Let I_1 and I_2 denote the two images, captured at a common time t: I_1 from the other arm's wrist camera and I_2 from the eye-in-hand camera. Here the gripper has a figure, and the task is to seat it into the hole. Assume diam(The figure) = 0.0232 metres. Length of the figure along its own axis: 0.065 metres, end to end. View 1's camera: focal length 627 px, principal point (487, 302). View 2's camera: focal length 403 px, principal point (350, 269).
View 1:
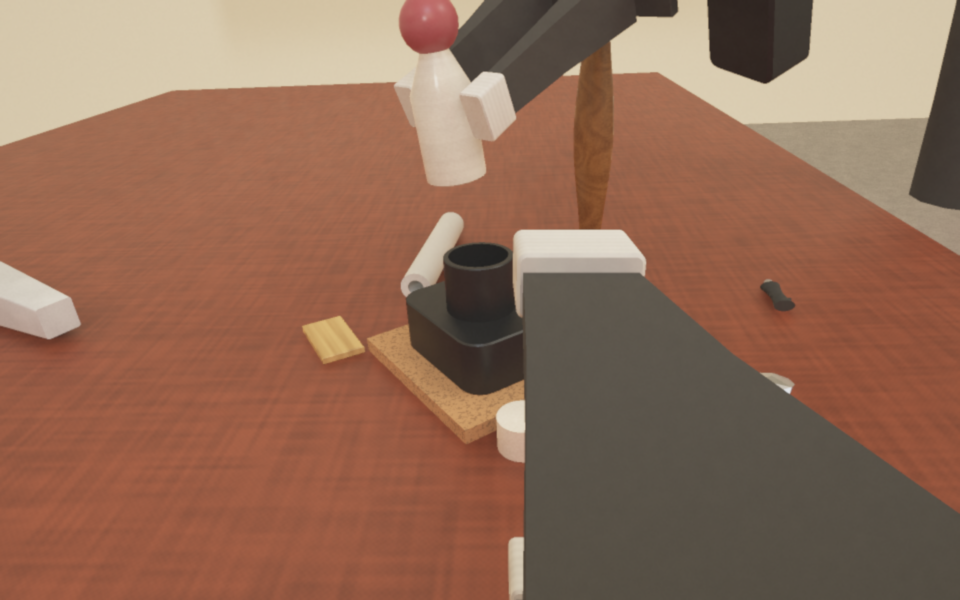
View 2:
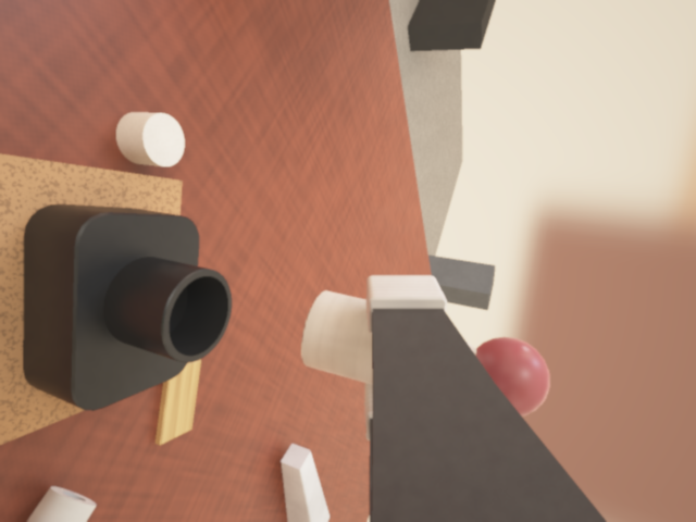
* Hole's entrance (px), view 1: (478, 255)
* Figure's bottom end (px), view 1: (456, 176)
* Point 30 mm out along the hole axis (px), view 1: (474, 185)
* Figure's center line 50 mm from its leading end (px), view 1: (431, 39)
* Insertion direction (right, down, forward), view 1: [0.04, 0.89, 0.45]
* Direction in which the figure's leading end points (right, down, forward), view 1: [0.15, 0.87, 0.48]
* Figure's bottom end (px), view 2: (316, 327)
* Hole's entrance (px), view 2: (201, 315)
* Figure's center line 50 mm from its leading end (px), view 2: (487, 371)
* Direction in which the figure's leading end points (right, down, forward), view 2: [-0.95, -0.20, 0.26]
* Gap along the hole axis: 36 mm
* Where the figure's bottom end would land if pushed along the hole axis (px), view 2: (222, 304)
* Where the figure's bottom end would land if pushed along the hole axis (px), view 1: (462, 262)
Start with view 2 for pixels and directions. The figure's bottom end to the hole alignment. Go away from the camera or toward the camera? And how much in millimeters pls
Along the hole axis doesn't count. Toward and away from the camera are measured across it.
Toward, 8 mm
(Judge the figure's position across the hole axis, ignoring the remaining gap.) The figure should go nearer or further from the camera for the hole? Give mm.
Nearer, 8 mm.
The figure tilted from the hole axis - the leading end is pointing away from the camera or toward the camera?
Toward
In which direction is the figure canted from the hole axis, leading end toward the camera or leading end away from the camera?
Toward
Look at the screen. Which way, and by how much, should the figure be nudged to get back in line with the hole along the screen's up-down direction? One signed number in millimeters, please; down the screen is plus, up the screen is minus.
+5 mm
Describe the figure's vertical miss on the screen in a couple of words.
Too far up
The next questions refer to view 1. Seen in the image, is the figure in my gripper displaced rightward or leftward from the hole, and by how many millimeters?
Leftward, 7 mm
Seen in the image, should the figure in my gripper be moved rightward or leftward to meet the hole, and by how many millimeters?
Rightward, 7 mm
